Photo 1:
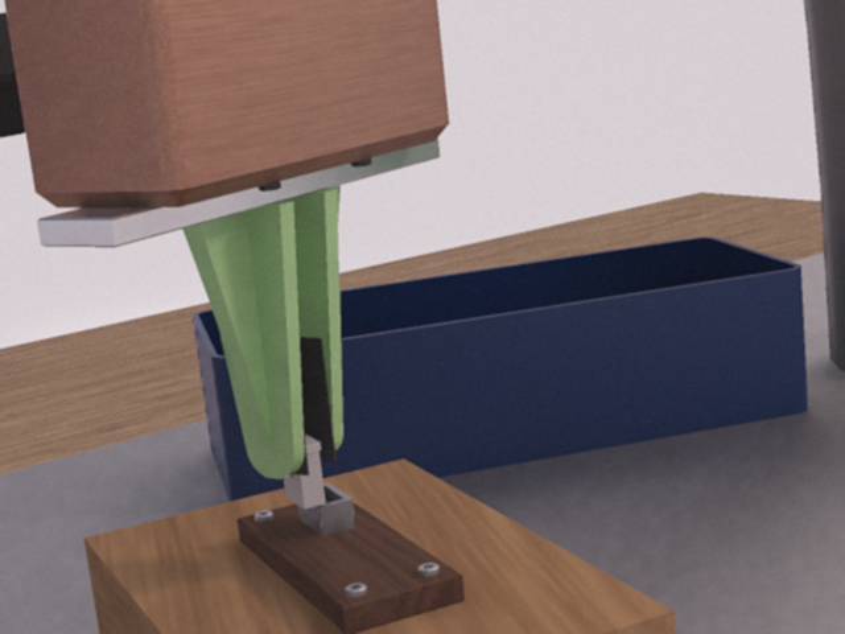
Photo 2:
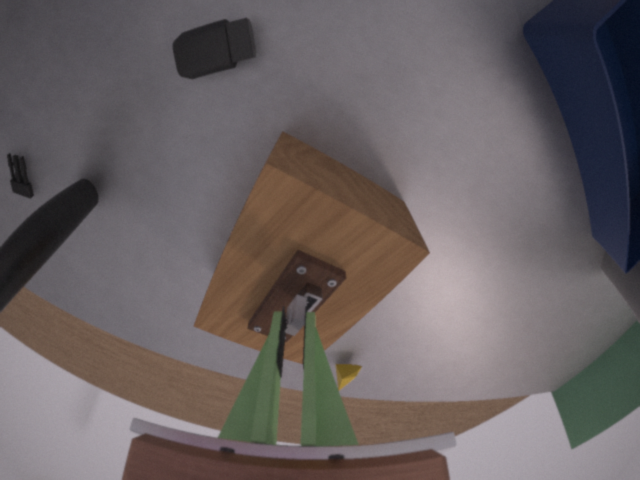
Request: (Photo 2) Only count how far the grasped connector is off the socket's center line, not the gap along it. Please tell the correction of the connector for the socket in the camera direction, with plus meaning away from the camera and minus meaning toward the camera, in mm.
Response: +1.0 mm

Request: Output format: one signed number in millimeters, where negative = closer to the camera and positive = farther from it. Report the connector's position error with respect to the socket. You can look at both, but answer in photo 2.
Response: -1.0

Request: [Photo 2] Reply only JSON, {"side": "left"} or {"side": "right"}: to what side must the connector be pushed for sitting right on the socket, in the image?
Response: {"side": "right"}

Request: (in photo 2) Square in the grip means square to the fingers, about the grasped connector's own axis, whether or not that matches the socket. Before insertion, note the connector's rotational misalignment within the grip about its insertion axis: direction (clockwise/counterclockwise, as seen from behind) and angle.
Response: Clockwise, 28.7°

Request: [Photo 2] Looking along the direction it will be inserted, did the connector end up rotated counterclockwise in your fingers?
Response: No
